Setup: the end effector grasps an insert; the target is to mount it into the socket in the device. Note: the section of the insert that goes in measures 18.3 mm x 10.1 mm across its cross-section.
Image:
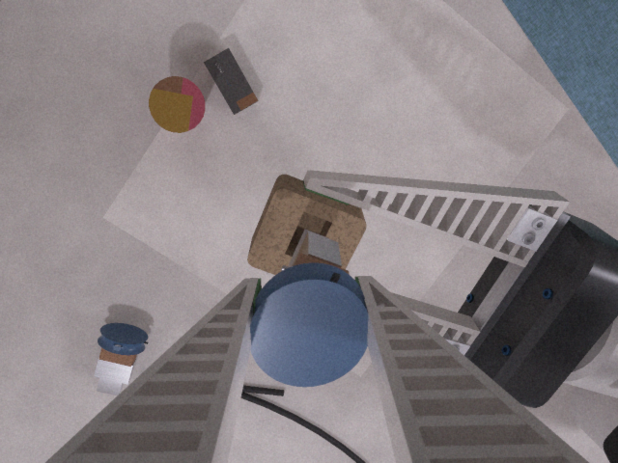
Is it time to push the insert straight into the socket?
Yes. It's lined up and straight, so slide it straight in.
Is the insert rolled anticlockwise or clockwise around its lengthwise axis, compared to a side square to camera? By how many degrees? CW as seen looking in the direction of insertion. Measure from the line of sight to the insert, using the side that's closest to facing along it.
24° clockwise
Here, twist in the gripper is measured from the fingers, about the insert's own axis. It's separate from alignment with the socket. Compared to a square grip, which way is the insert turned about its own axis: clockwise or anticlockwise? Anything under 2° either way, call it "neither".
Clockwise
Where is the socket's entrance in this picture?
(308, 238)
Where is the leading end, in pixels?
(307, 252)
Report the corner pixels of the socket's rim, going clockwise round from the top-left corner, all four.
(303, 211), (332, 222), (312, 264), (284, 253)
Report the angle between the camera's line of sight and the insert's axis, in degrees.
27
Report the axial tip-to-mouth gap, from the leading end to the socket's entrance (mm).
12
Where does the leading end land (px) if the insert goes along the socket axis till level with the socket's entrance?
(307, 239)
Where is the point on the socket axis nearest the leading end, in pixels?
(308, 251)
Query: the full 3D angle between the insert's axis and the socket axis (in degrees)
0
